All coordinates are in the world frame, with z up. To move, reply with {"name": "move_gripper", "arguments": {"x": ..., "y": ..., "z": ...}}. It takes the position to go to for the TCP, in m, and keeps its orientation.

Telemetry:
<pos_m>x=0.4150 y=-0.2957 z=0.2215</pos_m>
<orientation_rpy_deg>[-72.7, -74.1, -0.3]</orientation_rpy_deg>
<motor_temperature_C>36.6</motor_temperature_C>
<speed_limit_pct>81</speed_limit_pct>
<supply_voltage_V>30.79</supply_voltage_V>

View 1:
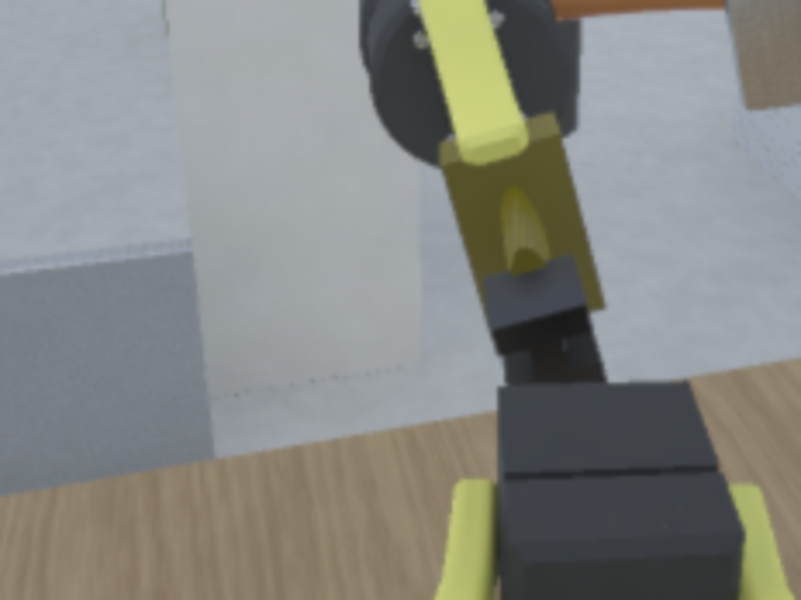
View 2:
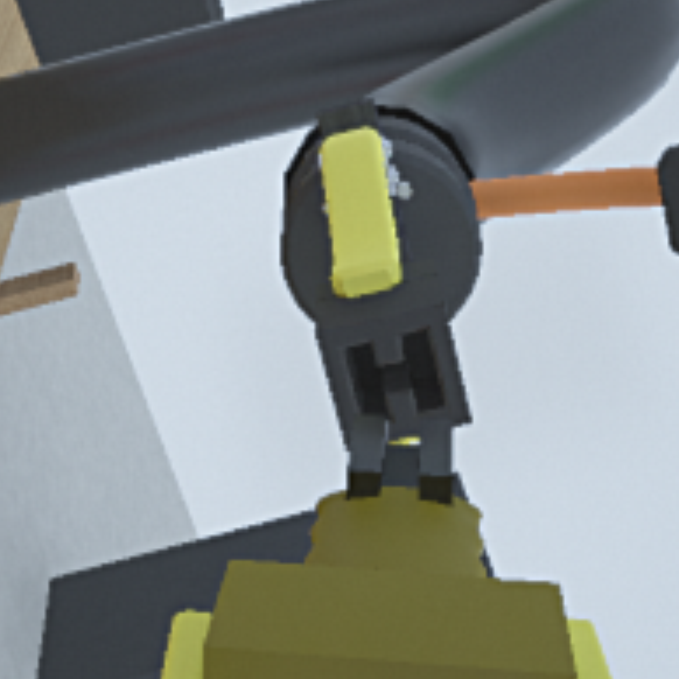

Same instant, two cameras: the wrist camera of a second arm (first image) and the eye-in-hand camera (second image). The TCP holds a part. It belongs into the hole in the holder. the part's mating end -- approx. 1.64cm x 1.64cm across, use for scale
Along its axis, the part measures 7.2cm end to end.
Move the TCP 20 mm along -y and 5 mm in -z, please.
{"name": "move_gripper", "arguments": {"x": 0.4150, "y": -0.3157, "z": 0.2165}}

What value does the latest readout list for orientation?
[-72.7, -74.1, -0.3]
